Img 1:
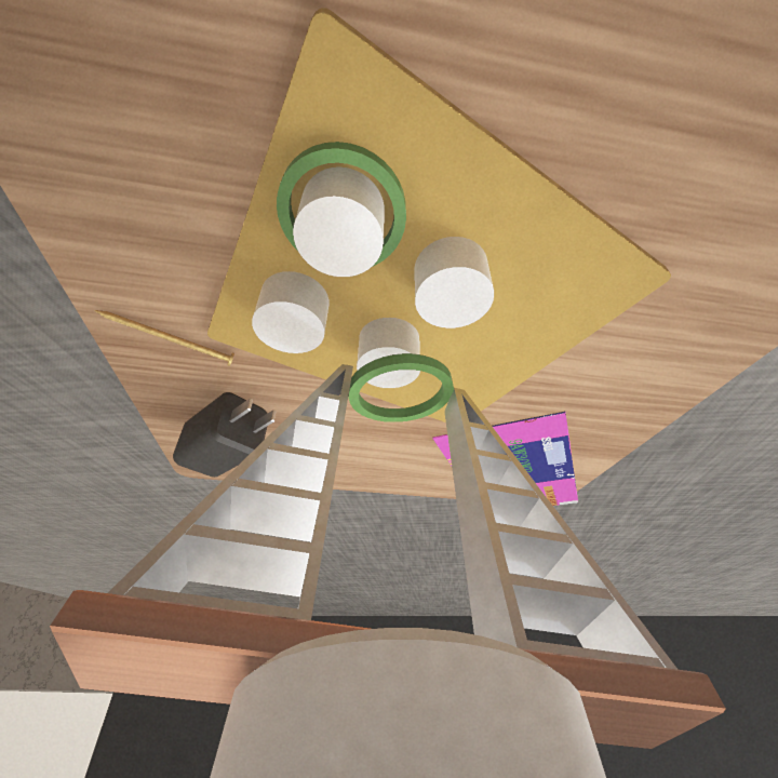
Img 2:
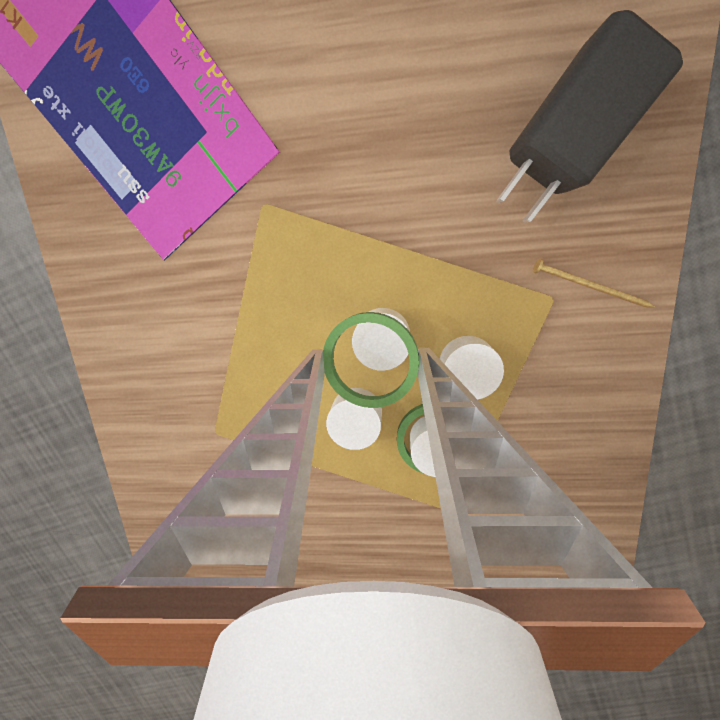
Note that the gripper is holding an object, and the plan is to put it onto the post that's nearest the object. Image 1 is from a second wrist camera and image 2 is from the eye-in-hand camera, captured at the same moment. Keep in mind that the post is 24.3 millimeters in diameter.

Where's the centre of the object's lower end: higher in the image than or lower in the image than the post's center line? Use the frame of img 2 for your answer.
lower
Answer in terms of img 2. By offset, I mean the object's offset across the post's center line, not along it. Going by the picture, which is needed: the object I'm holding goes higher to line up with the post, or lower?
higher
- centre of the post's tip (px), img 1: [388, 368]
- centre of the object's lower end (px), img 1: [400, 386]
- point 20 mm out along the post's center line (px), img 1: [387, 412]
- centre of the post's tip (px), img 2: [381, 342]
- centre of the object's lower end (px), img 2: [371, 359]
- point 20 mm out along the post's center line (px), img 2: [378, 355]
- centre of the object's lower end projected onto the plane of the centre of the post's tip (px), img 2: [373, 352]
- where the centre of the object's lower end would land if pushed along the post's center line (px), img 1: [400, 363]
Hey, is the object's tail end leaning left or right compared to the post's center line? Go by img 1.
right
